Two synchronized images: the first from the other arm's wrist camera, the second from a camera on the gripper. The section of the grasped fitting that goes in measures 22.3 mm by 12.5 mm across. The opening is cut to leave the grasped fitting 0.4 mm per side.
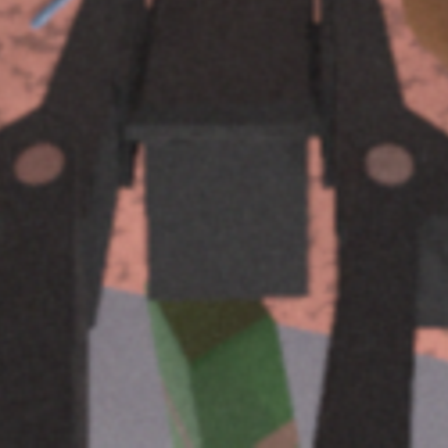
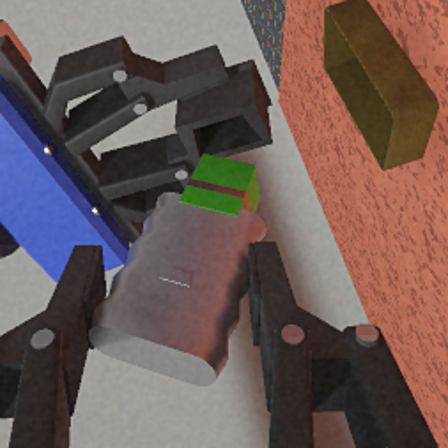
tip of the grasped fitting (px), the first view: x=208, y=300
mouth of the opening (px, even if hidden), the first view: x=233, y=205
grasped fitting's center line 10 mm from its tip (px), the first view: x=222, y=377
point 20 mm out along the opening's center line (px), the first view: x=236, y=335
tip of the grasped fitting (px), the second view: x=228, y=173
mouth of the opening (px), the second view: x=224, y=136
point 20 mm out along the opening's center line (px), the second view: x=225, y=178
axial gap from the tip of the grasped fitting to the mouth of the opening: 14.4 mm
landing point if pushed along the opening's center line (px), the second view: x=227, y=143
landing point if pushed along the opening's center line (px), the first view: x=206, y=205
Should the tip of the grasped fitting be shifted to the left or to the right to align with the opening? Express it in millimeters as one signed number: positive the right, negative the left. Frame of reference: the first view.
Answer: 3.5
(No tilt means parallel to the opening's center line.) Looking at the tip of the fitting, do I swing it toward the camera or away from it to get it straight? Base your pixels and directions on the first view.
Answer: Toward
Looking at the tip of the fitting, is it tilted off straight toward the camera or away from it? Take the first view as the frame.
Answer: Away
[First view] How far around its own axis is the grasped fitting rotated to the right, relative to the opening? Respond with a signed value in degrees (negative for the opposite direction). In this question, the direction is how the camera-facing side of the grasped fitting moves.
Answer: 23
